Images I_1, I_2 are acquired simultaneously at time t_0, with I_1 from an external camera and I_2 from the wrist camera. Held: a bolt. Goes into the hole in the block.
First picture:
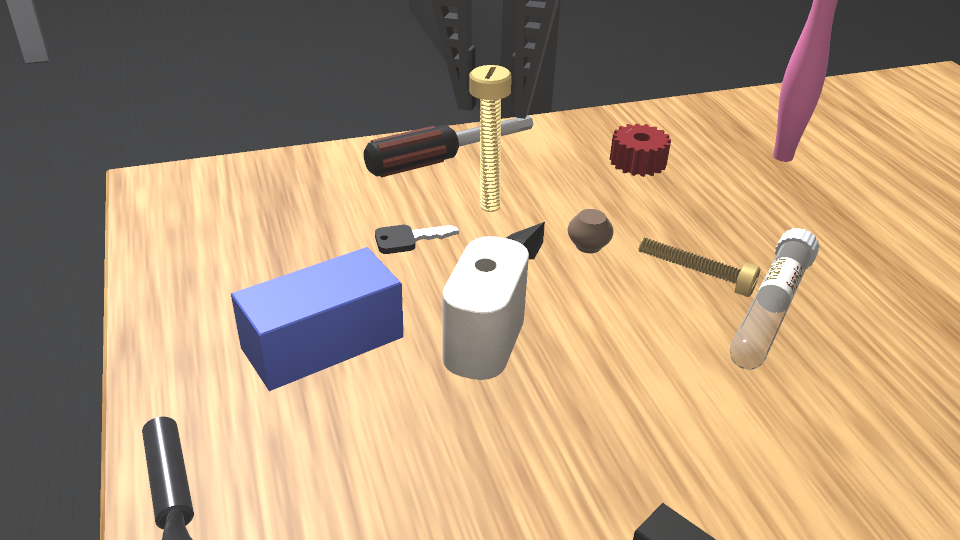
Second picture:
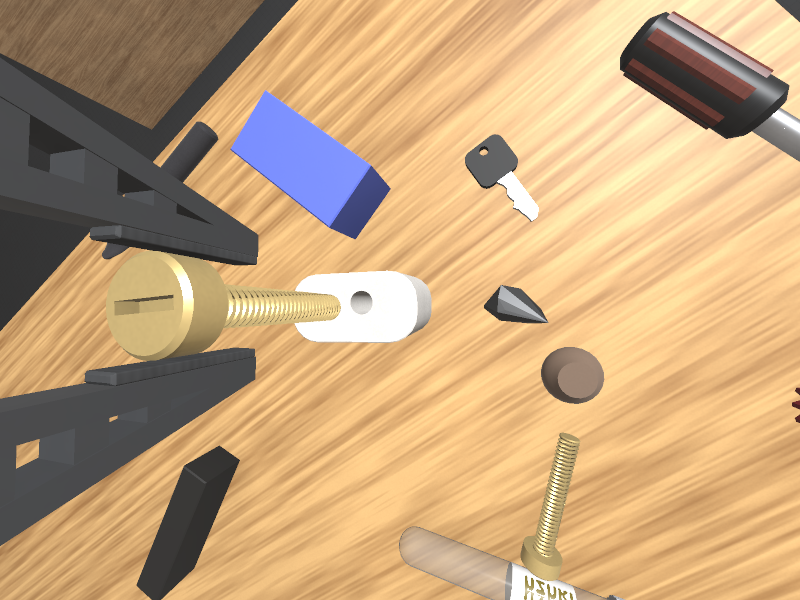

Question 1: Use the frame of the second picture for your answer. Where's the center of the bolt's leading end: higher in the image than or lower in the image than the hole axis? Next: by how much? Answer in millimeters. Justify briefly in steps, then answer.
Tip at (329, 307), hole at (361, 302)
Gap along the axis ≈ 28.6 mm
Pushed straight in, it lands at (362, 304)
Its miss has a component of 2.5 px down in the image
Scale that way ≈ 2.59 px/mm
Offset = 2.5 / 2.59 = 1.0 mm
=> 1.0 mm lower
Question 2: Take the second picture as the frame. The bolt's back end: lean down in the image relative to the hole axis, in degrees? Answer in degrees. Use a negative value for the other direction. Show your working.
Tip at (329, 307)
50 mm back along its center line: (185, 305)
If it were straight, that would be at (185, 317)
The difference has a component of 11.9 px up in the image
At about 6.47 px/mm, that's 11.9 / 6.47 = 1.8 mm
Its back end leans asin(1.8 / 50) = 2° that way, so its tip points down in the image
=> -2
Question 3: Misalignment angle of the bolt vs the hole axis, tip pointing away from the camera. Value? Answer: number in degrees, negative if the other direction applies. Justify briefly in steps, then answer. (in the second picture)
If it were straight, the bolt would be seen about 26° from end-on
It's seen about 26° from end-on
Its back end leans 26 - 26 = 0°
=> 0
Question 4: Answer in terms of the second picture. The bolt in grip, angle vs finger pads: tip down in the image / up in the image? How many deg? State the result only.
0°
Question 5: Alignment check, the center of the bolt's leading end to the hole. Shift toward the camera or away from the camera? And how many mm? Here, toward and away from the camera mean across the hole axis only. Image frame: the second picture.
0.4 mm away
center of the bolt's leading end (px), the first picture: (490, 207)
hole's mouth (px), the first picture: (485, 265)
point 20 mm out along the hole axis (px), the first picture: (487, 225)
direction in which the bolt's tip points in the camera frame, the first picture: [0.01, 0.80, 0.60]
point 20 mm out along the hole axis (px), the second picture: (339, 303)
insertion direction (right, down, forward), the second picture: [0.26, -0.01, 0.97]
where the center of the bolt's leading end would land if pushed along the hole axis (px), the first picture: (488, 264)
